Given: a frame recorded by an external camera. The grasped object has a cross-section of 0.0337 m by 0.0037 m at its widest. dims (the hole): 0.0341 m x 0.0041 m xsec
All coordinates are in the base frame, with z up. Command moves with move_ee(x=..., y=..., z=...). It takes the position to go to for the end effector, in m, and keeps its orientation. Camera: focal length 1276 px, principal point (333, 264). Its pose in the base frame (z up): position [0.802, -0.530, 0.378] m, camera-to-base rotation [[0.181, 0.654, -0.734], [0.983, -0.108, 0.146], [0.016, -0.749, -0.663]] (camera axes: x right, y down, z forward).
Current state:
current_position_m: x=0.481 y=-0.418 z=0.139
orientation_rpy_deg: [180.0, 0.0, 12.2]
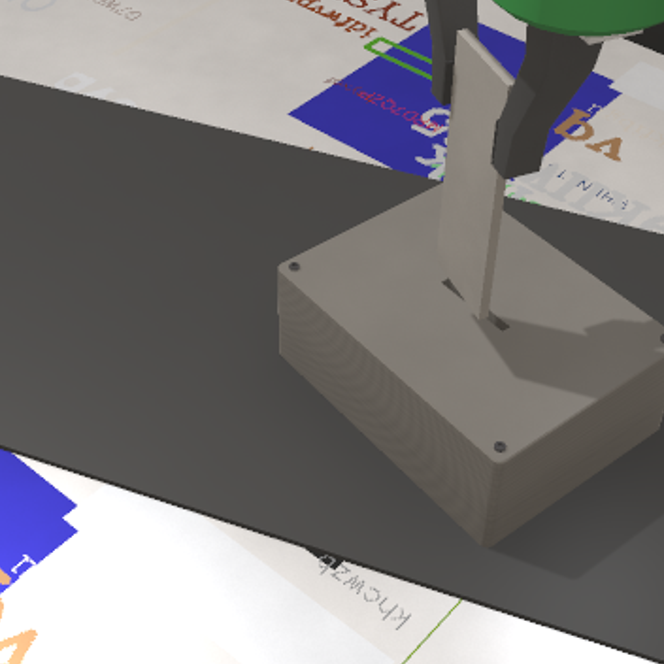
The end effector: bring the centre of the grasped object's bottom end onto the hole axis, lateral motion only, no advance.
move_ee(x=0.467, y=-0.407, z=0.139)
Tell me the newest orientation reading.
[180.0, 0.0, 12.2]
